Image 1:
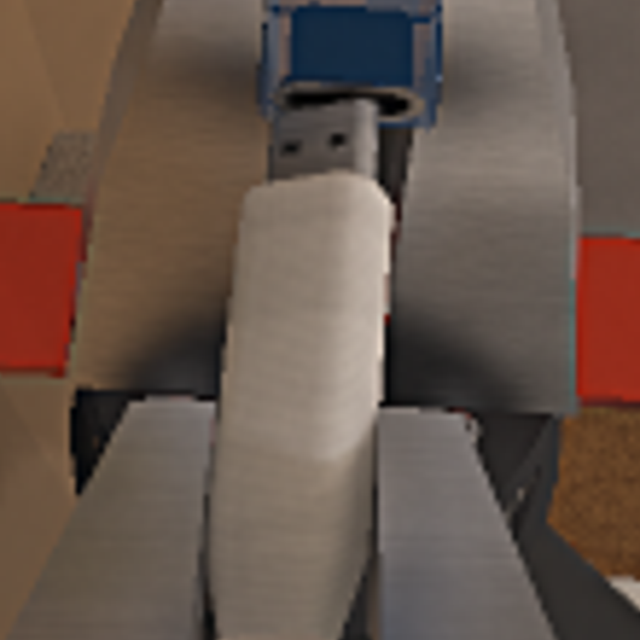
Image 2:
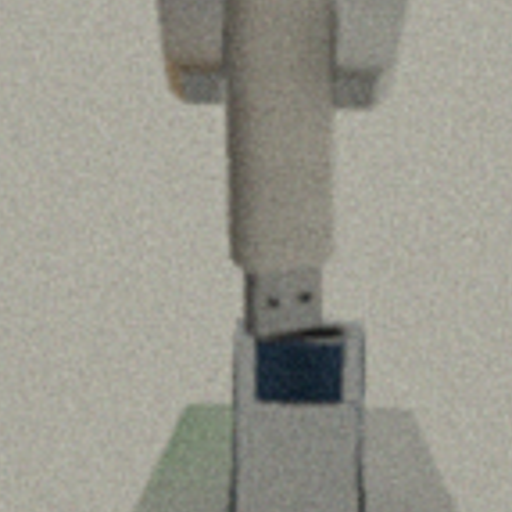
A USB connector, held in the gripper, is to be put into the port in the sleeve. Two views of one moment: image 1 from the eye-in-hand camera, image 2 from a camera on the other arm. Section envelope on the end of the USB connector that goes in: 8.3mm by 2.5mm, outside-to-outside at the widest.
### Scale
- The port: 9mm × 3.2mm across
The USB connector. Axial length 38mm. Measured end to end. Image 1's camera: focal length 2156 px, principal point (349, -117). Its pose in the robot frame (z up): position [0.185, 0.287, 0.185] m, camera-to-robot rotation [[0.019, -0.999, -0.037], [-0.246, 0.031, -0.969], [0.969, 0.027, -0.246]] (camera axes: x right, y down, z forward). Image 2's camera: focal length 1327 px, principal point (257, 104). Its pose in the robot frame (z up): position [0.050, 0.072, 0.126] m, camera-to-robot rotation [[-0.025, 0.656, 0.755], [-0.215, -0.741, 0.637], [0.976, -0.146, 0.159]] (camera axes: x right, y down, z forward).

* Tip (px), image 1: (325, 112)
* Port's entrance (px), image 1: (348, 101)
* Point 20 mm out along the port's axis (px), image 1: (334, 367)
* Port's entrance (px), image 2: (299, 331)
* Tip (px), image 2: (284, 329)
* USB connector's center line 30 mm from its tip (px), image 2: (279, 24)
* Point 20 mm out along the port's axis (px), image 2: (303, 134)
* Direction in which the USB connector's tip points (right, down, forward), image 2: [0.02, 0.98, 0.18]
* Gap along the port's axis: 1 mm
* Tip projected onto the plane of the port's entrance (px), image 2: (283, 334)
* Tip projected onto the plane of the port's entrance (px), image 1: (326, 105)
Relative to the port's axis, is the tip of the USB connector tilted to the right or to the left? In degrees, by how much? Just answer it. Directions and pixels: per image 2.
Right, 2 deg
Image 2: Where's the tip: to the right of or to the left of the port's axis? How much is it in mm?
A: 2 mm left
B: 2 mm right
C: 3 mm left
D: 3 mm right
A
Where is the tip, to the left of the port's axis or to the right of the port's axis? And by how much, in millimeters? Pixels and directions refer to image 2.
Left, 2 mm
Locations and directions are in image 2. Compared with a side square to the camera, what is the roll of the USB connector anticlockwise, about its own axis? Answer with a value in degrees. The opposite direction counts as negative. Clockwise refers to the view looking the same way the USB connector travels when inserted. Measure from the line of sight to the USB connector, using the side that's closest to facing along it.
25
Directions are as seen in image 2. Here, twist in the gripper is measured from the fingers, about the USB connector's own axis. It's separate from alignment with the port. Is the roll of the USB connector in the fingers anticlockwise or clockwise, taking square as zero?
Anticlockwise
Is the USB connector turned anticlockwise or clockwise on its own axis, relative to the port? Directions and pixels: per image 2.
Anticlockwise
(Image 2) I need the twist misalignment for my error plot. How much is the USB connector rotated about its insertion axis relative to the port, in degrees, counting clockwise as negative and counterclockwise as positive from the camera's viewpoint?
27°
